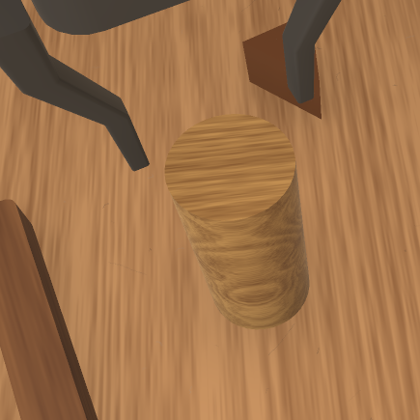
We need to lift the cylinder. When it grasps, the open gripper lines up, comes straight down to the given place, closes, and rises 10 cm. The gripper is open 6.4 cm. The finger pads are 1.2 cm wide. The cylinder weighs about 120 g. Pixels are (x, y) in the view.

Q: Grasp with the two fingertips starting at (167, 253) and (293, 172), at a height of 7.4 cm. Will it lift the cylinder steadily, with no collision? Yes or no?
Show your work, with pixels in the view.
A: Way in: clear.
The fingers overlap it by 3.0 cm from their tips.
Width at the pads: 5.0 cm
Once gripped, the pads press on it head-on.
Weight: about 120 g
Center of mass: (247, 233), 0.0 cm horizontally from the middle of where it's gripped
The pads can hold that.
Answer: Yes
